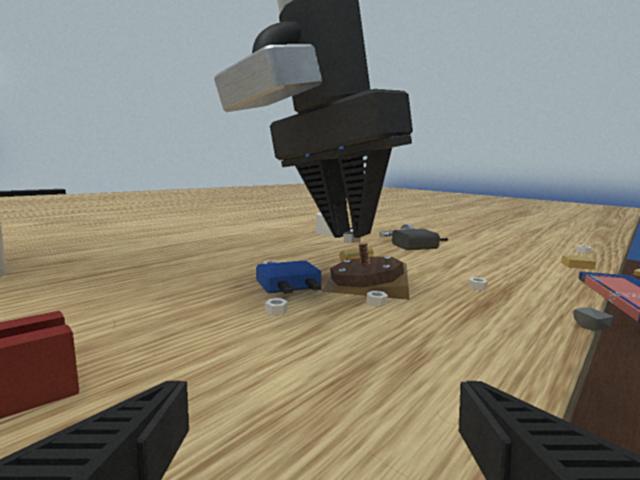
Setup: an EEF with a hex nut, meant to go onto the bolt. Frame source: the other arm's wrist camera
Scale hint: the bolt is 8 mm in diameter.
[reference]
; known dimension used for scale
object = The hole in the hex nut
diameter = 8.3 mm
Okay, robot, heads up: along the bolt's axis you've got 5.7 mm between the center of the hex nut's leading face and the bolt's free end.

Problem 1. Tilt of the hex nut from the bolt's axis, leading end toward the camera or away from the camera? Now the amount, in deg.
1° away
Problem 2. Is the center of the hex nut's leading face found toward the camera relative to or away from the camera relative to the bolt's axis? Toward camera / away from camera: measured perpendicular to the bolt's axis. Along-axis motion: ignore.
Toward
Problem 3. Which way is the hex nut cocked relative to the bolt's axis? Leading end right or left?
Left
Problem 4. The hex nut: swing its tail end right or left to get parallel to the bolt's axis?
Left
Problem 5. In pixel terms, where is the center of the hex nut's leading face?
(352, 241)
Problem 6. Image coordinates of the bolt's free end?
(362, 243)
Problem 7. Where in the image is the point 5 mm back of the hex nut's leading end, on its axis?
(352, 235)
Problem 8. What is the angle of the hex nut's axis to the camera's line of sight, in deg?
78
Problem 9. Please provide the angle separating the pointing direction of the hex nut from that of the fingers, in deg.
7
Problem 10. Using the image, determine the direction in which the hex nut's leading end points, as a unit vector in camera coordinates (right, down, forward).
[0.04, 0.98, 0.21]
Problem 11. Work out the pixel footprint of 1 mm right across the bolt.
1.2
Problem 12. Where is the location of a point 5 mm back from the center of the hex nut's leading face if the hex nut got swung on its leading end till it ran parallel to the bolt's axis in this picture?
(351, 235)
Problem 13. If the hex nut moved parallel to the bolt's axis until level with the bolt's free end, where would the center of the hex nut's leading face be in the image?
(353, 248)
